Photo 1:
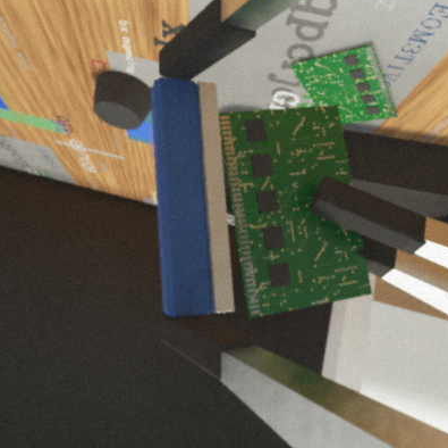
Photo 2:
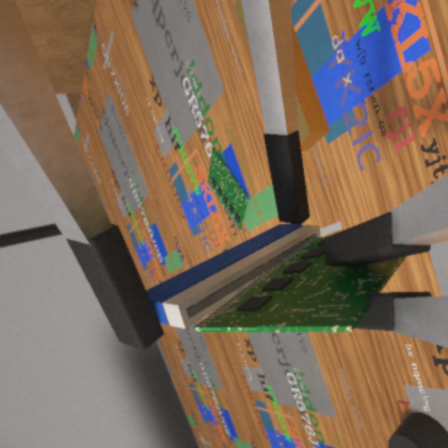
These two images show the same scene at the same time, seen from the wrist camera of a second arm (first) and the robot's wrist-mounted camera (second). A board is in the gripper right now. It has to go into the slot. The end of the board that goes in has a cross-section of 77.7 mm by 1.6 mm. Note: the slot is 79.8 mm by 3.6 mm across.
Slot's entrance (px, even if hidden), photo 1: [219, 194]
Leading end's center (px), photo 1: [233, 213]
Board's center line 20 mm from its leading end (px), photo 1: [281, 207]
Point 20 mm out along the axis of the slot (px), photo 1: [266, 194]
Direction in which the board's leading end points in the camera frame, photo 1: [-0.97, 0.13, -0.23]
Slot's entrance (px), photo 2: [264, 267]
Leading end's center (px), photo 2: [263, 276]
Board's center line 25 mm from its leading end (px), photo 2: [321, 272]
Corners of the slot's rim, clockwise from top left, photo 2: [185, 308], [317, 231], [318, 239], [188, 318]
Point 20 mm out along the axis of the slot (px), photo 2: [307, 272]
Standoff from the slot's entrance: 5 mm
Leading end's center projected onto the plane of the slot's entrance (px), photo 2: [252, 275]
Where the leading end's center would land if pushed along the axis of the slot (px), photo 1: [221, 213]
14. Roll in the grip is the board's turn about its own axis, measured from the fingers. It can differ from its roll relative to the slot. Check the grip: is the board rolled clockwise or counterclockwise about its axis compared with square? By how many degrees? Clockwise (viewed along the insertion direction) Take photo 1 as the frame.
27 degrees counterclockwise
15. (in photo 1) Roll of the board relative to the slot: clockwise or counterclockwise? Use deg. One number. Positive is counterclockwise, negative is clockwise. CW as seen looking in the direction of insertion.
+2
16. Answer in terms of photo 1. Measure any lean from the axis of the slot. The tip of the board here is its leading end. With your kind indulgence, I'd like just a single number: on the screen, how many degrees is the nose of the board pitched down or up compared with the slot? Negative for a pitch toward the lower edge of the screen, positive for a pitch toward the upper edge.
-6°
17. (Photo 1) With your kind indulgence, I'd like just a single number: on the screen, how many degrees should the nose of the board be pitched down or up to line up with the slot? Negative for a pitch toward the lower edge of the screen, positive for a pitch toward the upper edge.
+6°
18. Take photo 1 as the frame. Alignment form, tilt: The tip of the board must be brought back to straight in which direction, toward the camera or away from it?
The tip must be brought back 6° toward the camera.
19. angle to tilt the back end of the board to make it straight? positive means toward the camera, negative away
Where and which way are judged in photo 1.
-6°
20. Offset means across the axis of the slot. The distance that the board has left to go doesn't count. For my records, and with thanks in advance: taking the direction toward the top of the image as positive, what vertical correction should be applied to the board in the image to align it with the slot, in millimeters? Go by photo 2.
+3 mm
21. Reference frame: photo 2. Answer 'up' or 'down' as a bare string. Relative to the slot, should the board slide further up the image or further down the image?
up
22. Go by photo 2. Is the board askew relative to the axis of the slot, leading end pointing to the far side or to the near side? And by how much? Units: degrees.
2 degrees to the near side
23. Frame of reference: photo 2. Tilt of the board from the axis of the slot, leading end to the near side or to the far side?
Near side
